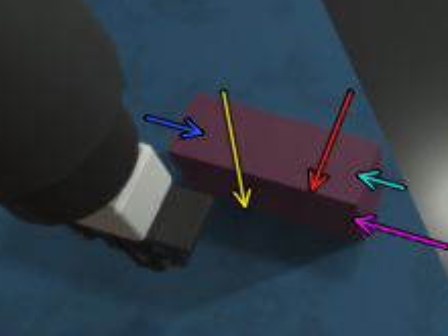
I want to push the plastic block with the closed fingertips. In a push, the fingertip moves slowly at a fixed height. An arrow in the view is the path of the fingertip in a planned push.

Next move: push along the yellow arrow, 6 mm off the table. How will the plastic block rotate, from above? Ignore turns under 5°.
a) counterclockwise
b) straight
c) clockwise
a
